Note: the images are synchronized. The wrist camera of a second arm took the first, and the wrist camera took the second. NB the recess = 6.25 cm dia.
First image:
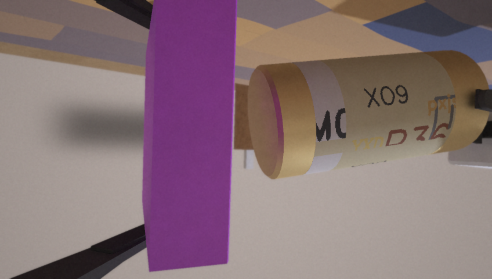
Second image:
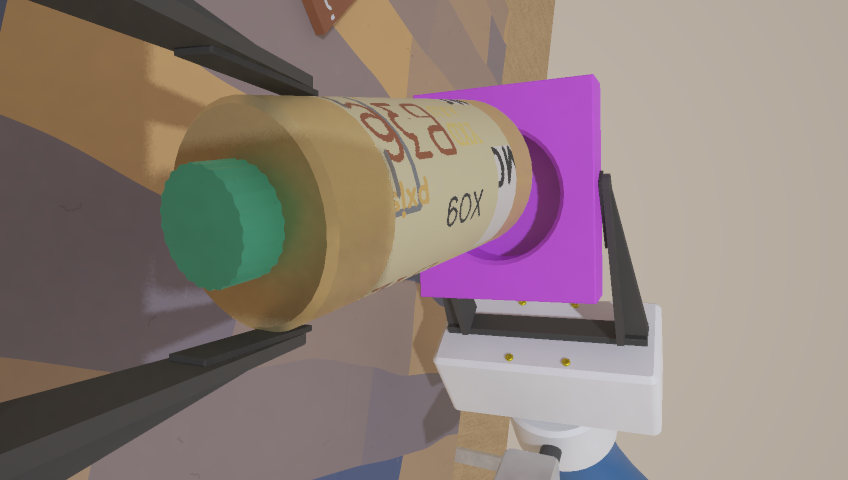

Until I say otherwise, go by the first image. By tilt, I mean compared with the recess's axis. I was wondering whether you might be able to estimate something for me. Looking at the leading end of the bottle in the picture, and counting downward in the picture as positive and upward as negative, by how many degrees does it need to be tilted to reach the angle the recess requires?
-9.0°
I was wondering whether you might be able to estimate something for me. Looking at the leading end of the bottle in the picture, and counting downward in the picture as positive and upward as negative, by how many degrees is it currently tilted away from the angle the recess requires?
+9.0°
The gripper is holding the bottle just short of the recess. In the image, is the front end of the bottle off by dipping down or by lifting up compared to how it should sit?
down
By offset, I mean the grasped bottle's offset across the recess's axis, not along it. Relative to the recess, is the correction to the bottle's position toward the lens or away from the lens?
Toward the lens
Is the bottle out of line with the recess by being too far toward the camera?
No
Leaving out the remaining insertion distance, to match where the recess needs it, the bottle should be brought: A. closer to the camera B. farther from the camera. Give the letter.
A
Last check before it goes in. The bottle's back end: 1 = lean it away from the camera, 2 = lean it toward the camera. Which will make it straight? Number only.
1
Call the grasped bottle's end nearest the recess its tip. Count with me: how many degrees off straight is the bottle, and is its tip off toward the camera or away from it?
6.3 degrees, away from the camera.
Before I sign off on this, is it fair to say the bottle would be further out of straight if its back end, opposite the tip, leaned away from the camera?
No
